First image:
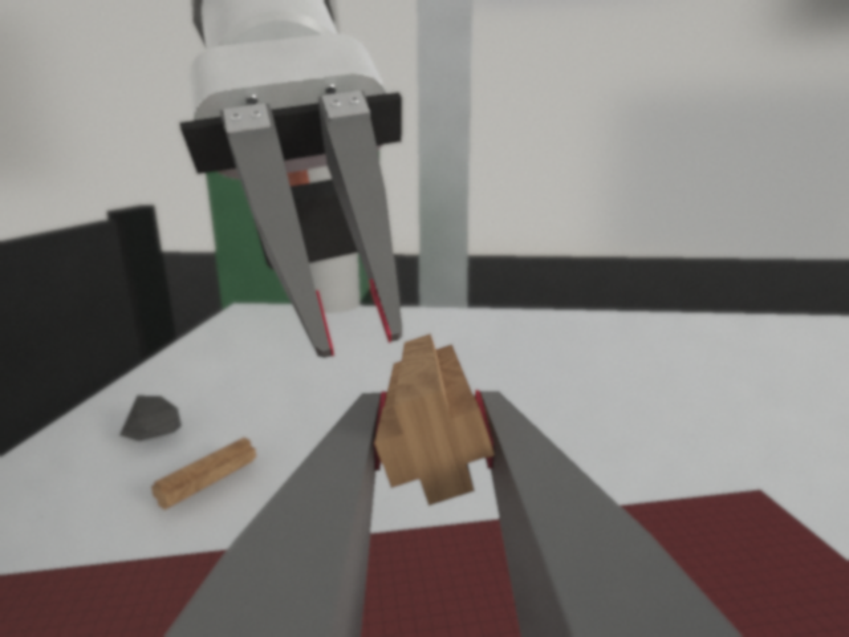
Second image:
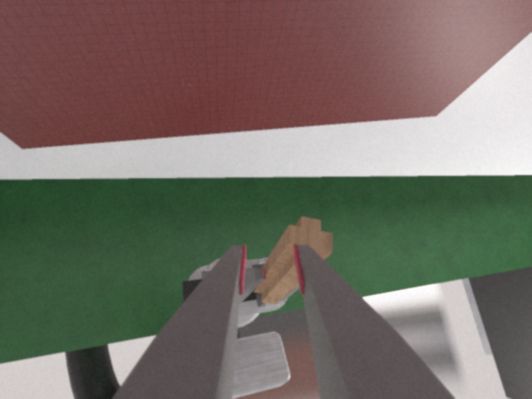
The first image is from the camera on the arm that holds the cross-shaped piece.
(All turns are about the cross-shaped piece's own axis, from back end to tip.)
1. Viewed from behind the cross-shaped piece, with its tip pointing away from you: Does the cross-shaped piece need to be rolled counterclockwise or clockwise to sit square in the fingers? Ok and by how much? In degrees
17.8 degrees clockwise
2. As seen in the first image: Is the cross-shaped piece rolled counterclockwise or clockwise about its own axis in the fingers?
counterclockwise
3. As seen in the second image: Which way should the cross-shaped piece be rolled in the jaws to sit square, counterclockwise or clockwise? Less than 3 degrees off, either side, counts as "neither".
counterclockwise
